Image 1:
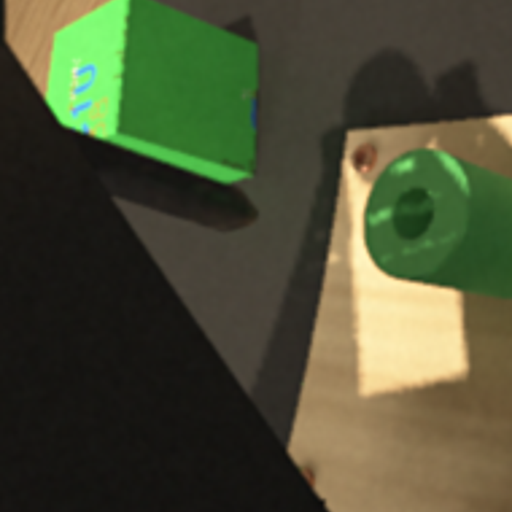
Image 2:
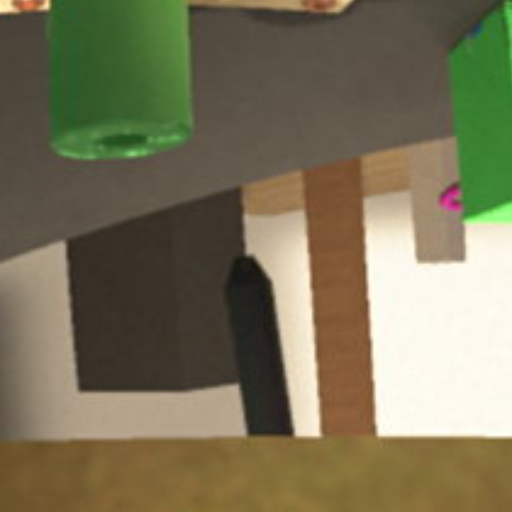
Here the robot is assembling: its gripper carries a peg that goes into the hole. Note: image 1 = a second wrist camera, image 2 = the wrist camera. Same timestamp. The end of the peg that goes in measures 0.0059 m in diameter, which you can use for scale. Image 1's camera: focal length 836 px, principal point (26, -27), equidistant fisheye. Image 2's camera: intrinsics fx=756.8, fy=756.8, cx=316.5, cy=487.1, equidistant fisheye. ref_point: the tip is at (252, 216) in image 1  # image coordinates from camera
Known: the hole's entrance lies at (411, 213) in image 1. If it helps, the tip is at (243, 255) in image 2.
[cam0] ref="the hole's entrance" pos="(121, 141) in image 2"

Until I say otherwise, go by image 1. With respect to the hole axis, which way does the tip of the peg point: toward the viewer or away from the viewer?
Toward

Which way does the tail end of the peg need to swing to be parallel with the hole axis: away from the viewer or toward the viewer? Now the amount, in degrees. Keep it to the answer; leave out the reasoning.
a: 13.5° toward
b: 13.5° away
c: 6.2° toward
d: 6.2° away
c

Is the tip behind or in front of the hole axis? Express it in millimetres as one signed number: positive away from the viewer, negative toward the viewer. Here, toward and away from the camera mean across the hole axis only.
12

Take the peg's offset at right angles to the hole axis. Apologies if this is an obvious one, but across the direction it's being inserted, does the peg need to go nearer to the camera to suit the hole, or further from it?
nearer
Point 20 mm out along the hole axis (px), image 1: (308, 183)
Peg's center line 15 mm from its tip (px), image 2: (262, 378)
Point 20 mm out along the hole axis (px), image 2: (131, 304)
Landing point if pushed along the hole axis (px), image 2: (235, 131)
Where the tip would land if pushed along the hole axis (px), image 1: (331, 236)

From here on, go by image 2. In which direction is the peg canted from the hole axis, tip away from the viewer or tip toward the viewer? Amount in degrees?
4.7° toward

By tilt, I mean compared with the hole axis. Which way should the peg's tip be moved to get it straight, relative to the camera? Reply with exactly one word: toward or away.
away
